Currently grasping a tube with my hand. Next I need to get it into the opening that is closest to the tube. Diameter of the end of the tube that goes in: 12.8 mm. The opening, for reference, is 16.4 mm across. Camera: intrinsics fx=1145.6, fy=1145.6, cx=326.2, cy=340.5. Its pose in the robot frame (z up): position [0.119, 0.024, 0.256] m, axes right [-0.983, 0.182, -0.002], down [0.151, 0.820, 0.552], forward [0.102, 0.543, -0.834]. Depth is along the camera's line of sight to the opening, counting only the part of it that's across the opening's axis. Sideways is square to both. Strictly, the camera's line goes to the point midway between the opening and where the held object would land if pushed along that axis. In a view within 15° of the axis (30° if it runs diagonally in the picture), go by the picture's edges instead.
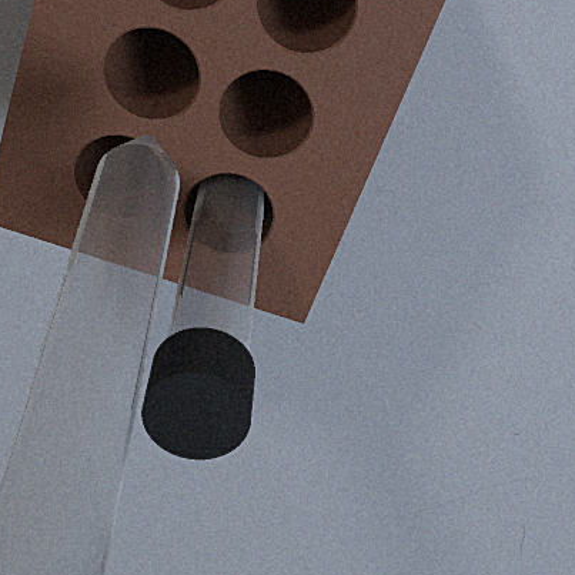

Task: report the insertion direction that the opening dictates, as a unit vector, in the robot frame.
[0.00, 0.00, -1.00]
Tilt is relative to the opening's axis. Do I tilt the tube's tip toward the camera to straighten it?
No.
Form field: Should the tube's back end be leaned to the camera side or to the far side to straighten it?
The back end should be leaned 5° to the camera side.
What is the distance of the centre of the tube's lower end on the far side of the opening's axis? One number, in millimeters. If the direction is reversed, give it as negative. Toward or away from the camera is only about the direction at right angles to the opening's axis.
3.7
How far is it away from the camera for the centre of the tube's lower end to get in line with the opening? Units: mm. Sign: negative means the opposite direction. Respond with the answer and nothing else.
-3.7
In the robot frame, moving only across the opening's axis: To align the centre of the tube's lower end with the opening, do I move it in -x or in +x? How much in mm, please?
+x, 0.5 mm
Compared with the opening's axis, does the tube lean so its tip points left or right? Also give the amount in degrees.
left, 2°
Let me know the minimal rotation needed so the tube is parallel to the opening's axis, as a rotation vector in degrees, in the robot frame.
[5, -1, 0]
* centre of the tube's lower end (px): [147, 144]
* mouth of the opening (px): [151, 75]
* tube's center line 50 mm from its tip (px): [98, 338]
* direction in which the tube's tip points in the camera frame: [0.00, -0.62, 0.78]
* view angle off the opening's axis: 22°
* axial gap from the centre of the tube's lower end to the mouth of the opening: 18.5 mm
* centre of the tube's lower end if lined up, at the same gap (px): [135, 117]
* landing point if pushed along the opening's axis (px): [161, 100]
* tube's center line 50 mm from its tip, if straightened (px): [93, 309]
